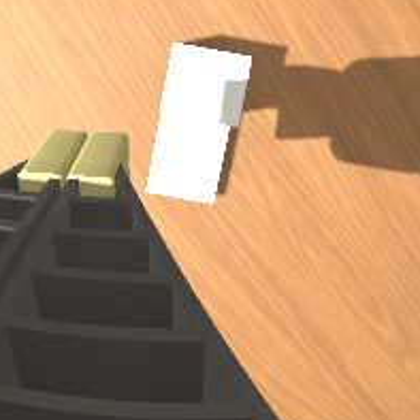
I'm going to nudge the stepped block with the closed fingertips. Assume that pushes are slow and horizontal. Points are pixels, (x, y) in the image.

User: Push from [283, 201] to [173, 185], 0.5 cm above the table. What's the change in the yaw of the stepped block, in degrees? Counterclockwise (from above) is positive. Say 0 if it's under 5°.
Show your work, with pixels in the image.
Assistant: In the image, it goes mostly left.
The center of mass is at [198, 105].
The push's line passes below the center of mass.
Pushing left, below the center of mass, turns it clockwise.
Answer: -33
